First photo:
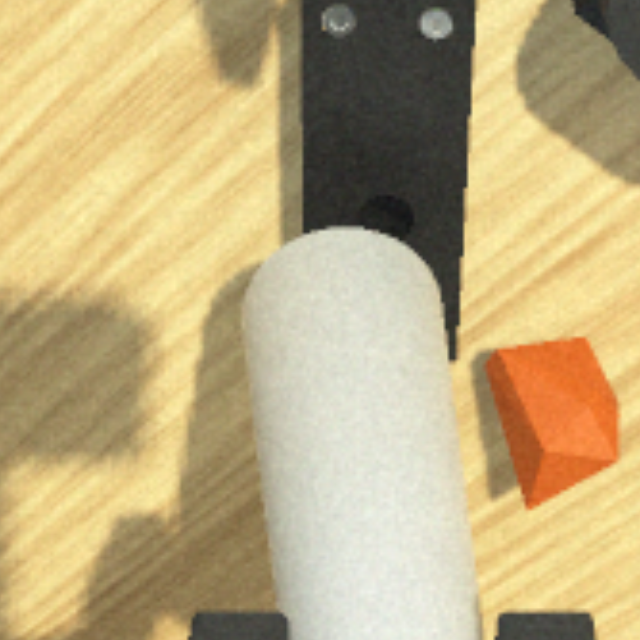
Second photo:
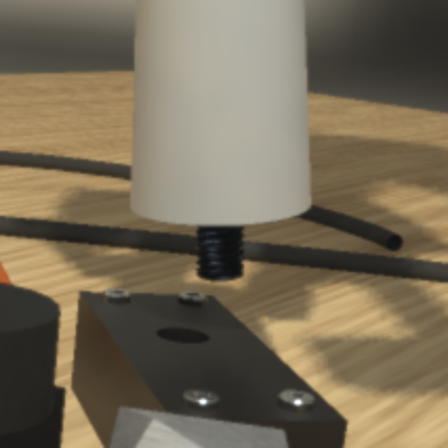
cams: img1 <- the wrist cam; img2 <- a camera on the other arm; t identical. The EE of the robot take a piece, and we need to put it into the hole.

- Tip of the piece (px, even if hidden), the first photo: (337, 277)
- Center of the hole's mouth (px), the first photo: (385, 219)
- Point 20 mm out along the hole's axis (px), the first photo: (379, 283)
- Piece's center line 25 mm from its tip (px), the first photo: (348, 366)
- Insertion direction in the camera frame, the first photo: [0.01, -0.65, 0.76]
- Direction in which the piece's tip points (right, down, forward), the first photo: [-0.12, -0.64, 0.76]
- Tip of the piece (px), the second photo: (220, 275)
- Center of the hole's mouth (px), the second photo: (182, 335)
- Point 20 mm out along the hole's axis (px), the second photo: (197, 212)
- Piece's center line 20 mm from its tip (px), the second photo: (219, 152)
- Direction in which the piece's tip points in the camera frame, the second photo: [0.03, 0.93, 0.35]
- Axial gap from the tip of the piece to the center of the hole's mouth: 9 mm
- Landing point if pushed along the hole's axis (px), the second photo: (213, 326)
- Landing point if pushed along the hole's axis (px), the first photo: (341, 249)
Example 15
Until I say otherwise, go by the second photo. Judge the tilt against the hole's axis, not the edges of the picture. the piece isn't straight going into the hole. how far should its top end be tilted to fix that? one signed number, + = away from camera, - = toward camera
+3°
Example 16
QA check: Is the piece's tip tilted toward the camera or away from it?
The tip is tilted 3° away from the camera.
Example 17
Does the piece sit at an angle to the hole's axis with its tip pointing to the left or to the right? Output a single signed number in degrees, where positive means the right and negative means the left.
7
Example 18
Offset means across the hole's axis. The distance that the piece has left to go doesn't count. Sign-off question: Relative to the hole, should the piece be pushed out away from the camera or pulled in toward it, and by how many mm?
In toward the camera, 7 mm
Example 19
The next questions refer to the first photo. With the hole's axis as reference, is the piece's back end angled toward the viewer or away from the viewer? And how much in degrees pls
1 degree toward
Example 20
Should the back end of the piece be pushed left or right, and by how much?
Left, 7°
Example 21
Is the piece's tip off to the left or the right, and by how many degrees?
The left, 7°
